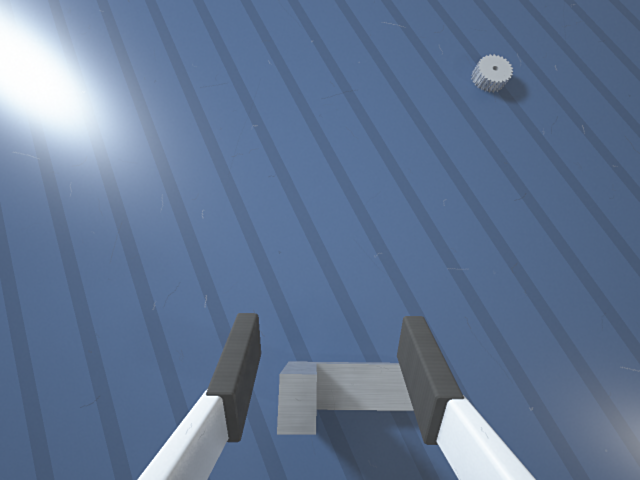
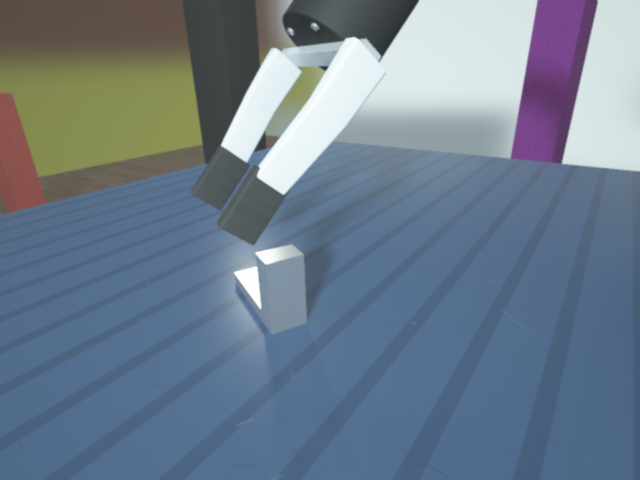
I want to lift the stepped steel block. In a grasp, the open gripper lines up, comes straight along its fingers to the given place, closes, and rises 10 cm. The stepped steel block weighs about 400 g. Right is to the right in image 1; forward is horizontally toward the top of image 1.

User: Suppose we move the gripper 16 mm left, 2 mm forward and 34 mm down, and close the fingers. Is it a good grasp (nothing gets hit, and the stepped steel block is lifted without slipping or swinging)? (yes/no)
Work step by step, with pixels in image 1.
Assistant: Open fingertips: (243, 328) and (355, 330)
Their height above the table: 53 mm
Way in: clear.
Between the pads: nothing. They close 4 mm to the side of it.
Answer: no

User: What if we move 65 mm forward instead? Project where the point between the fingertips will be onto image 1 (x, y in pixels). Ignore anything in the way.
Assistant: (328, 204)

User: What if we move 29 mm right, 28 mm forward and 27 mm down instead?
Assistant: (377, 282)

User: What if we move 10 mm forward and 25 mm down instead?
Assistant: (327, 315)
